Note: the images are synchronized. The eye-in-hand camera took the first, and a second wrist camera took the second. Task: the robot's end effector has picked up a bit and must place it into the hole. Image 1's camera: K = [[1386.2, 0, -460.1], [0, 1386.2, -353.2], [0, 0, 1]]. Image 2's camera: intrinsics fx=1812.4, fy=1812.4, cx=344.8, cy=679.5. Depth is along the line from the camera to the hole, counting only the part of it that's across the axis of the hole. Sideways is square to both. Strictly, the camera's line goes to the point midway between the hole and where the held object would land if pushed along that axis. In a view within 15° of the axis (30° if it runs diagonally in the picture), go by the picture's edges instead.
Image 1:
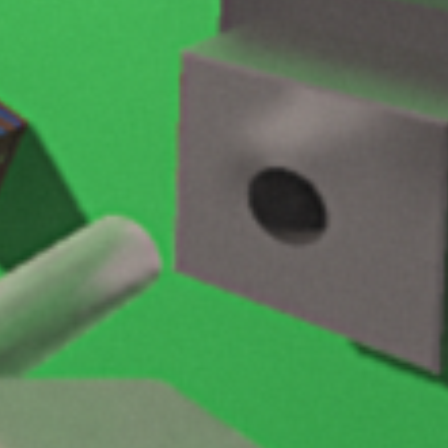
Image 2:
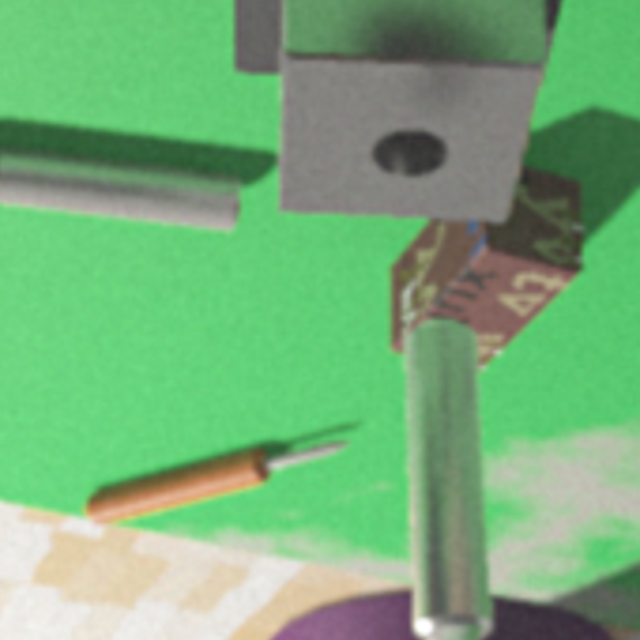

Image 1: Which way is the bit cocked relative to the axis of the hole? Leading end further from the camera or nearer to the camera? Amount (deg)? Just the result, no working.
nearer, 1°
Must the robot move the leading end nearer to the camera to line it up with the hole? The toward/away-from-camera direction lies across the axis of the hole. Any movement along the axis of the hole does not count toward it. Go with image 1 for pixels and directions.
yes
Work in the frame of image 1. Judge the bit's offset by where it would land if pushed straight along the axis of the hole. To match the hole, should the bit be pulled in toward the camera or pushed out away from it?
Pulled in
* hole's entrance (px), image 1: [286, 206]
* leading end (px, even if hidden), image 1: [127, 251]
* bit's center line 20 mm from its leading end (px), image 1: [29, 314]
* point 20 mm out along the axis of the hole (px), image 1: [205, 258]
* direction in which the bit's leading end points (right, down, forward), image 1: [0.76, -0.03, 0.65]
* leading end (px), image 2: [440, 334]
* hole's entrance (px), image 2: [410, 153]
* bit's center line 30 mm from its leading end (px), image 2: [451, 587]
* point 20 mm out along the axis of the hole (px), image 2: [411, 316]
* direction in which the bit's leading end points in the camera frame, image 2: [-0.02, -0.94, 0.34]
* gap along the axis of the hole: 16.2 mm
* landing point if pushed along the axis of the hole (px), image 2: [438, 208]
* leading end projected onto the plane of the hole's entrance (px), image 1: [195, 211]
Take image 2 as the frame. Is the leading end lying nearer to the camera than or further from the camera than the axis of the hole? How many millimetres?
further, 10.2 mm
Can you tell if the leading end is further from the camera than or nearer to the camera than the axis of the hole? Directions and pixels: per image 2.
further
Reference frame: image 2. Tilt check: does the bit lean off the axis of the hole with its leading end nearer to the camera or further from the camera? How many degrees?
0°
